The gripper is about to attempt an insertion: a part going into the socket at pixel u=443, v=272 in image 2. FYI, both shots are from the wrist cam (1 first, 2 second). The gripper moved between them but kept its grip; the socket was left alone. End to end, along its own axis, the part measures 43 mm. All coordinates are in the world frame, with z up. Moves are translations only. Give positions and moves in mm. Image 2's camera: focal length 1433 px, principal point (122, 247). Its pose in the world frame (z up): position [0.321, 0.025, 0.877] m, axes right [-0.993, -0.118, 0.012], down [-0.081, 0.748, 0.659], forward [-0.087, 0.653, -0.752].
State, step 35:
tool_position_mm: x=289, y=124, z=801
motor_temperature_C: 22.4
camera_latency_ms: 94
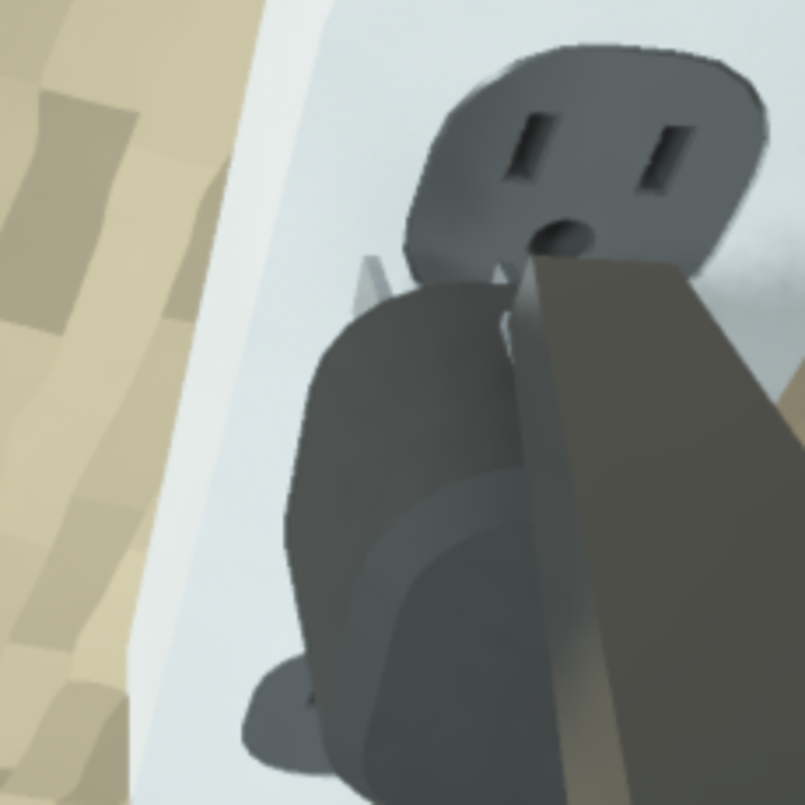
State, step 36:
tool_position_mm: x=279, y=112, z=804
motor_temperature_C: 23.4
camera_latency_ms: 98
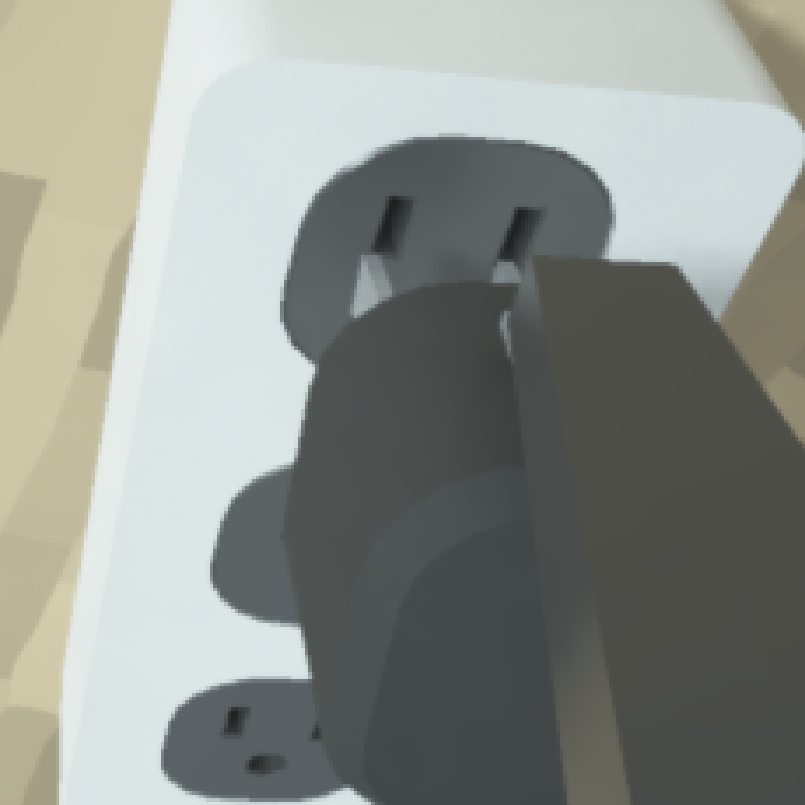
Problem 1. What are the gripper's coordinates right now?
x=279, y=112, z=804
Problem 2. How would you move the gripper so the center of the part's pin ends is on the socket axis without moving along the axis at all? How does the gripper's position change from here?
x=-4, y=0, z=0
